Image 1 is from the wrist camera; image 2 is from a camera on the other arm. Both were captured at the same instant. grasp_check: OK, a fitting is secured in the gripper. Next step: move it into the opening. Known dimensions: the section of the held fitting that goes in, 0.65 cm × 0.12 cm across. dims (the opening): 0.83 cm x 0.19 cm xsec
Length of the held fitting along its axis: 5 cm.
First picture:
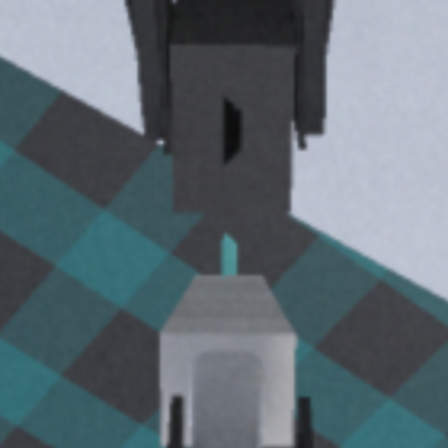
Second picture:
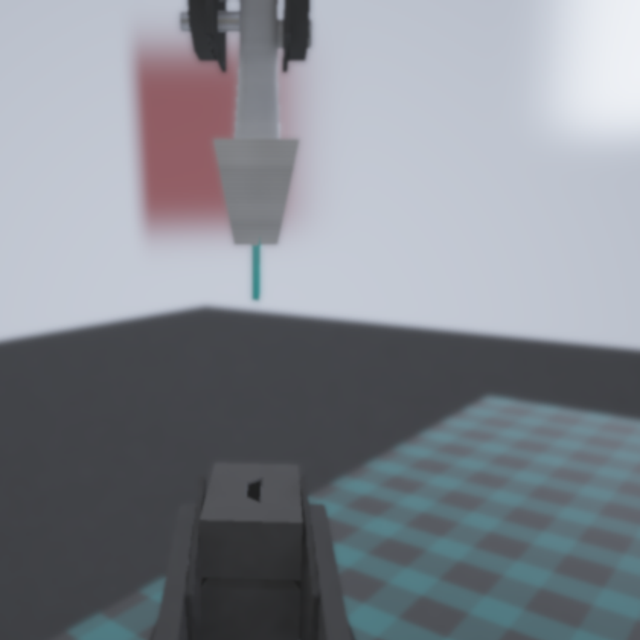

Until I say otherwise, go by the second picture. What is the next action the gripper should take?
It's lined up and straight, so guide it straight in.
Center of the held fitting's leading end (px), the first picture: [229, 261]
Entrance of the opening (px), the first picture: [232, 131]
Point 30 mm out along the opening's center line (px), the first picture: [229, 273]
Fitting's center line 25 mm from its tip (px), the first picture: [226, 427]
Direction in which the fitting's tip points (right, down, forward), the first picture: [0.00, -0.46, 0.89]
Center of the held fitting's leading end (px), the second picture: [256, 298]
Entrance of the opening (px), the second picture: [253, 489]
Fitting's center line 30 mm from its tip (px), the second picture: [258, 62]
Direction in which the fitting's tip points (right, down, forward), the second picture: [-0.01, 0.98, 0.22]
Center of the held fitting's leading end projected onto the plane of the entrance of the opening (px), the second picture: [253, 489]
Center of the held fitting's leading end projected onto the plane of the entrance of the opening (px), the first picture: [232, 131]
